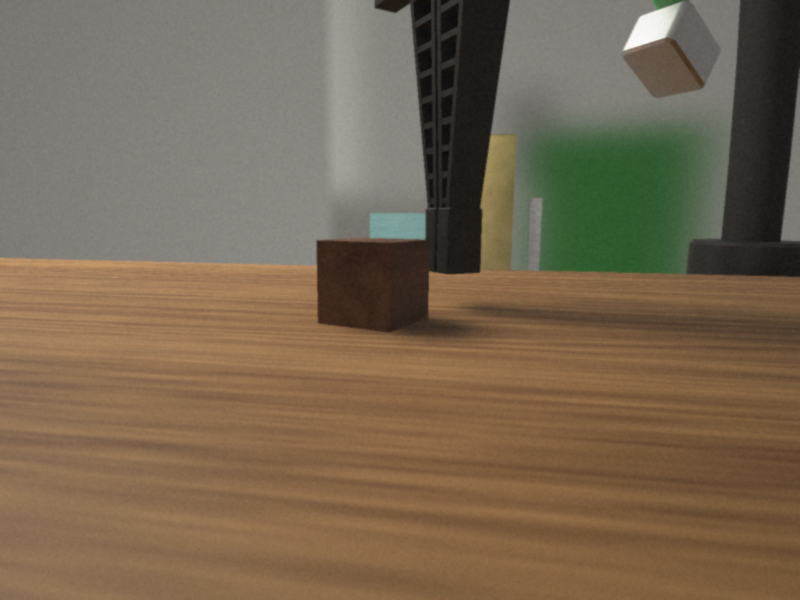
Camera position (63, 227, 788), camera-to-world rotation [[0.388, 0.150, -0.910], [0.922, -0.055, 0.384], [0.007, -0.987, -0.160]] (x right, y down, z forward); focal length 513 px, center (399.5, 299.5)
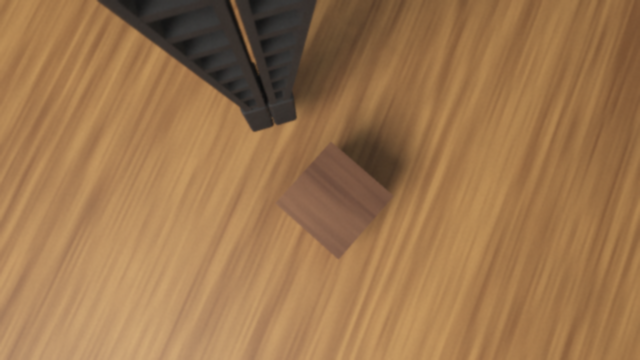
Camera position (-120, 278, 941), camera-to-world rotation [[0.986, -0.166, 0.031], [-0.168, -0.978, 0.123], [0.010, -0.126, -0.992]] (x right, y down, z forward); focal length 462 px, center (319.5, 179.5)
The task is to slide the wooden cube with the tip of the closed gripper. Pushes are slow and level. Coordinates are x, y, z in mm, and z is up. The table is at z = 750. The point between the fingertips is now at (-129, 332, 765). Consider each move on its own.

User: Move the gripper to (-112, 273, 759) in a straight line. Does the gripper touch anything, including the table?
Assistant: Yes.

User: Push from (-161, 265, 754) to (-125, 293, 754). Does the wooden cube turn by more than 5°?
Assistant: Yes

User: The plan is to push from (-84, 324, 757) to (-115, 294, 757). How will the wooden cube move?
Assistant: It slides, and turns counterclockwise by about 40° (seen from above).

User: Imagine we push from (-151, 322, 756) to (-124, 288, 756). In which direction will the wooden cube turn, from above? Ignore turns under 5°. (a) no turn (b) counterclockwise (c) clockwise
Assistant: b

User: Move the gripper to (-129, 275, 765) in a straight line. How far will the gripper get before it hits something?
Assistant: About 23 mm

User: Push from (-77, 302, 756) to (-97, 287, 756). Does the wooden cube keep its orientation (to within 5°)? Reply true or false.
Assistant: false

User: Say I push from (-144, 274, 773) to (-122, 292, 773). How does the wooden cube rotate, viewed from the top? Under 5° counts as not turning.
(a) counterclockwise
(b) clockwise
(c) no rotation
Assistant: b

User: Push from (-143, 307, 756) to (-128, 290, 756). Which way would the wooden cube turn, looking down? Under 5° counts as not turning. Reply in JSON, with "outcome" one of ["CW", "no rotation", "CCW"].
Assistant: {"outcome": "CCW"}

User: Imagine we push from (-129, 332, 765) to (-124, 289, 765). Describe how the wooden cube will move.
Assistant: It slides, and turns counterclockwise by about 30° (seen from above).

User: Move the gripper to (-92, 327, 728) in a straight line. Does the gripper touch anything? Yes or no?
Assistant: Yes

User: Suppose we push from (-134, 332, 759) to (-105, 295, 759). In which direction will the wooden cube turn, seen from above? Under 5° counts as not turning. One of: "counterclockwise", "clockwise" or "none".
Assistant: clockwise

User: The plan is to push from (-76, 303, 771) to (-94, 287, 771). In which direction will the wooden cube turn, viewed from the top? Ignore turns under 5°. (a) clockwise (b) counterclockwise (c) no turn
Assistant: a
